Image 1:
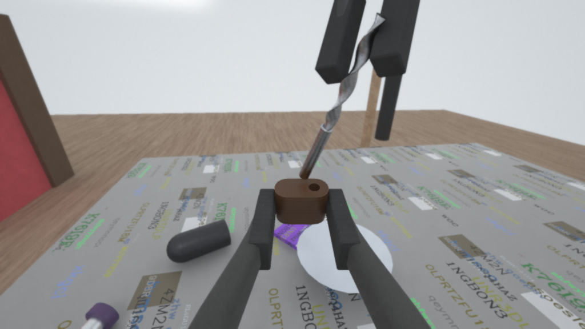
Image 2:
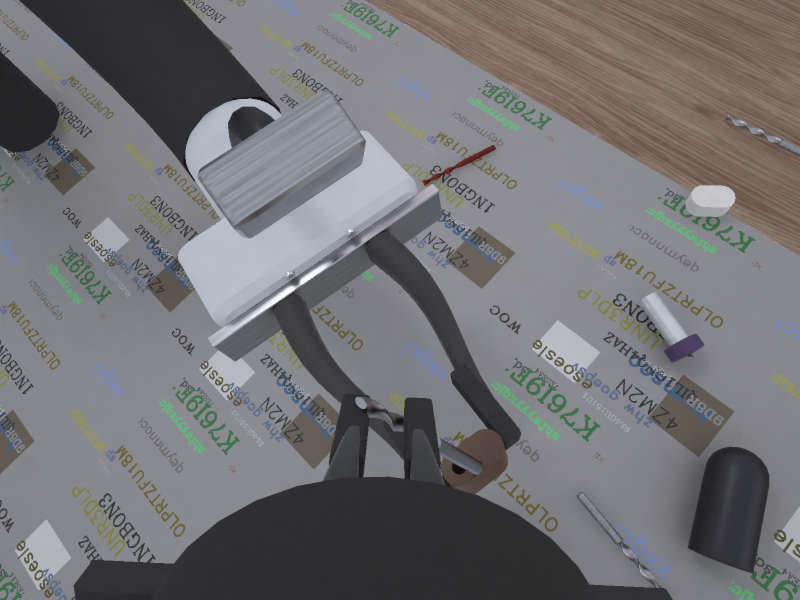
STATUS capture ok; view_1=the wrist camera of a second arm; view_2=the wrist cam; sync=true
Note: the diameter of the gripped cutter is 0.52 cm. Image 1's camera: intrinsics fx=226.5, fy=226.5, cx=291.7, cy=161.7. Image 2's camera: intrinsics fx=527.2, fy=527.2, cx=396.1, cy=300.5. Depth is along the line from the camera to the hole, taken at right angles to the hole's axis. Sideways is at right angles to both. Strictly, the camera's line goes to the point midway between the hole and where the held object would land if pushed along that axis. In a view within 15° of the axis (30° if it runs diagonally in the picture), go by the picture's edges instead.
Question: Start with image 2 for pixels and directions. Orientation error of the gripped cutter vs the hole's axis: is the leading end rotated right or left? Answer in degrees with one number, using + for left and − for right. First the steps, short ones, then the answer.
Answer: Leading end at [477, 467]
50 mm back along its center line: [404, 427]
If it were straight, that would be at [455, 423]
The difference has a component of 47.4 px left
At about 3.36 px/mm, that's 47.4 / 3.36 = 14.1 mm
Its rear end leans asin(14.1 / 50) = 16° that way, so its leading end points right
Answer: -16

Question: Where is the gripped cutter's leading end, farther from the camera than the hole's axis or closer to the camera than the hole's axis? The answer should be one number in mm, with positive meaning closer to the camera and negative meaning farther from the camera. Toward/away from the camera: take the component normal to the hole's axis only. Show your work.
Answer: Image 2: leading end at [477, 467], hole at [459, 466]
Image 1: leading end at [303, 176], hole at [314, 187]
Let g be the gap along the axis, d the offset away from image 2's camera, and s the offset to the right in image 2
s ≈ 5.8 mm
In image 2 it looks -3.6 mm out along the axis: 0.29 g + 0.96 d - 0.05 s = -3.6
In image 1 it looks 5.1 mm out along the axis: 0.73 g - 0.68 d + 0.01 s = 5.1
Solving: g = 2.9 mm, d = -4.3 mm
Answer: 4.3

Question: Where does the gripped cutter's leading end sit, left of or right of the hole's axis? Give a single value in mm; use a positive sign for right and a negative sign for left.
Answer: 5.8

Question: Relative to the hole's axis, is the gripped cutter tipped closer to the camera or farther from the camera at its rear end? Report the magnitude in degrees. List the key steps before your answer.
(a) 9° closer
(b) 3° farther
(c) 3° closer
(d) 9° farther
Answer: Leading end at [477, 467]
50 mm back along its center line: [404, 427]
If it were straight, that would be at [455, 423]
The difference has a component of 24.6 px farther from the camera
At about 3.21 px/mm, that's 24.6 / 3.21 = 7.7 mm
Its rear end leans asin(7.7 / 50) = 9° that way, so its leading end points closer to the camera
Answer: d

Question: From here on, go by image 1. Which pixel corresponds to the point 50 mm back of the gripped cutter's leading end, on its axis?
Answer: [346, 88]

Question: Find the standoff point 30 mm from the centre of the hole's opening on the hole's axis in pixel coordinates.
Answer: [318, 133]

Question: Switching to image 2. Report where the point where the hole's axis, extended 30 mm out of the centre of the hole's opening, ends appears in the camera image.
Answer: [445, 443]

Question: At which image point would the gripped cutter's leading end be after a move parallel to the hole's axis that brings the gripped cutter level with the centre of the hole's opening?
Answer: [478, 469]

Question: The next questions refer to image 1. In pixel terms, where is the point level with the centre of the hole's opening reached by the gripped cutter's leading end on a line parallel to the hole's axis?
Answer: [303, 180]

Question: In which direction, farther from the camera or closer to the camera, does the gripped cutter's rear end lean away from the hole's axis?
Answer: Closer

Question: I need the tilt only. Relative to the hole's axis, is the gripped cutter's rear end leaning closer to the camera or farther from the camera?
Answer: Closer

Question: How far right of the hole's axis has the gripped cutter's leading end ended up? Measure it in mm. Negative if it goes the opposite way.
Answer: -5.6

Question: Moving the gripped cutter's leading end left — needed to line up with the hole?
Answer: No

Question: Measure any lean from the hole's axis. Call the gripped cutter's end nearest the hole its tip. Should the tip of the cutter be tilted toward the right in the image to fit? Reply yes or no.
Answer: yes

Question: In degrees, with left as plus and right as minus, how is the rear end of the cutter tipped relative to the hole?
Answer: -16°
